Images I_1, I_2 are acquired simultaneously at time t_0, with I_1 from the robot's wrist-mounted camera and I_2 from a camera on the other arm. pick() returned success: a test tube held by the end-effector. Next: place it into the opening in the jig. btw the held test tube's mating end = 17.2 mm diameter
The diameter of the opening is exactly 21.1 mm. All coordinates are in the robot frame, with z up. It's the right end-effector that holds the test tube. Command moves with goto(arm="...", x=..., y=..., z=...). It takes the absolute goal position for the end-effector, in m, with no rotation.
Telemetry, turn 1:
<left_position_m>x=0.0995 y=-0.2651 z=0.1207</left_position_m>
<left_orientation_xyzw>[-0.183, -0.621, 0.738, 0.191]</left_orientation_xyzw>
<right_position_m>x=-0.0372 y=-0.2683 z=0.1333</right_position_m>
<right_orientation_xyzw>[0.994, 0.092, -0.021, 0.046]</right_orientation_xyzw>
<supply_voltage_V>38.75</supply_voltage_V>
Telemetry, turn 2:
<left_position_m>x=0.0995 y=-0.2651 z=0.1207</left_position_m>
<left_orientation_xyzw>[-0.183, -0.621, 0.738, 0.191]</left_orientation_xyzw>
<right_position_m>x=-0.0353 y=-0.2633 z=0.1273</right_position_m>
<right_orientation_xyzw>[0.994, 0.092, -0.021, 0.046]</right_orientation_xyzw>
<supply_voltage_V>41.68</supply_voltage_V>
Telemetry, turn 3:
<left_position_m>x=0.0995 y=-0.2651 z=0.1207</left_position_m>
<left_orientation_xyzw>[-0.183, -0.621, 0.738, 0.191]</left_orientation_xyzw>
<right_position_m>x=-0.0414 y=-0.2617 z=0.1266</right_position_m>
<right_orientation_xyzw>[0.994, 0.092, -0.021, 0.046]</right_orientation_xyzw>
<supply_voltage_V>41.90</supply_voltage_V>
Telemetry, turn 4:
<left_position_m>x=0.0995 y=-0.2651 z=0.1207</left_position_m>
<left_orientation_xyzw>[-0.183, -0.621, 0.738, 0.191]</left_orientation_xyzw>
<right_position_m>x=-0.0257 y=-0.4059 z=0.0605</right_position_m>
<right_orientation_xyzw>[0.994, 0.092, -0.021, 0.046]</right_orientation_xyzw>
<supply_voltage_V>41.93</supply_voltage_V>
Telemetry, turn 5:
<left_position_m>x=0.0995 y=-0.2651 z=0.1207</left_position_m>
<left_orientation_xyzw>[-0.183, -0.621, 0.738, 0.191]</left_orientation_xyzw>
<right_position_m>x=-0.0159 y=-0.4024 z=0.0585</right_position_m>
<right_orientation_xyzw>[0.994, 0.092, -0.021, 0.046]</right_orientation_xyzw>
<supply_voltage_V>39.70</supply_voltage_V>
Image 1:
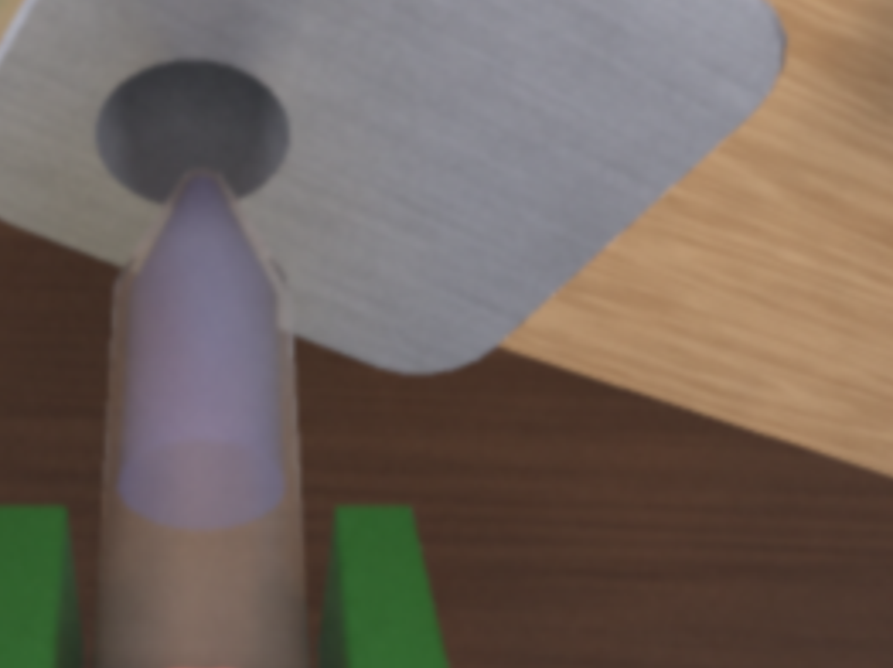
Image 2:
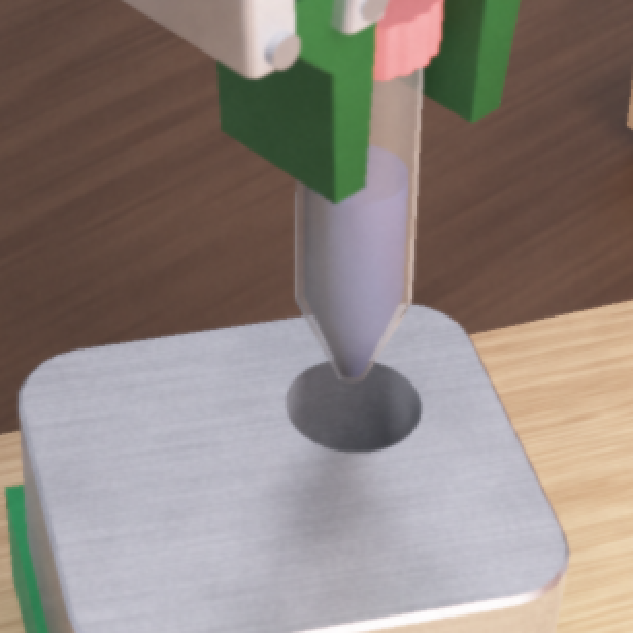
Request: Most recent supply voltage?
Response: 39.70 V
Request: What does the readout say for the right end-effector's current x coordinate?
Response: -0.0159
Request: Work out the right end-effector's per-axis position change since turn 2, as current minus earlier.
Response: x=0.0194 y=-0.1391 z=-0.0688
